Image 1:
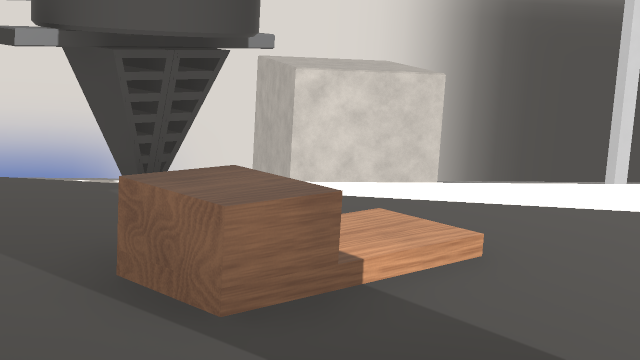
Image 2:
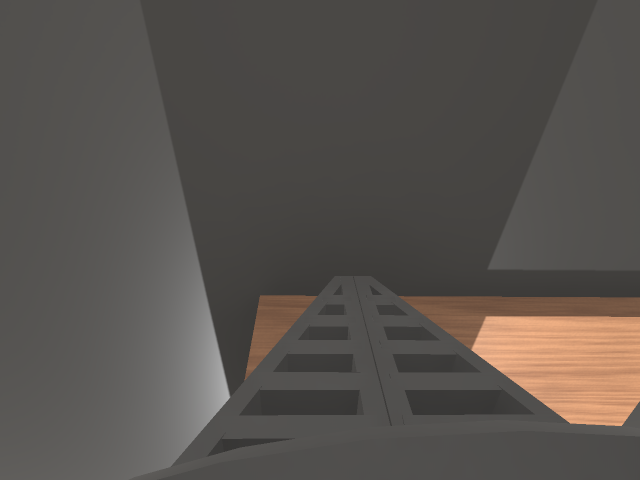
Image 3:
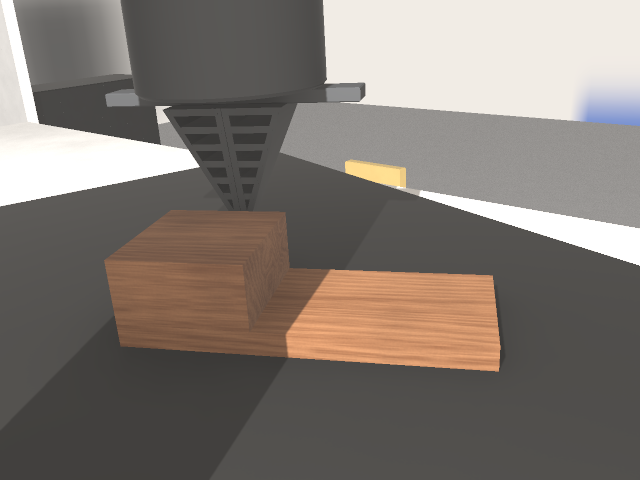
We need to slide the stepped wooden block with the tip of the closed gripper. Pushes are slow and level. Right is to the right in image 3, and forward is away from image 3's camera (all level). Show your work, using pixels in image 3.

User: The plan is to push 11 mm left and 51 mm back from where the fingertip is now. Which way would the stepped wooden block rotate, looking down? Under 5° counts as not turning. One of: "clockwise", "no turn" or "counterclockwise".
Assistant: Center of mass: (258, 286)
Path: (245, 215) to (205, 257)
Looking along the push, its line passes 21 mm right of the center of mass.
Pushing on the right turns it counterclockwise.
Answer: counterclockwise
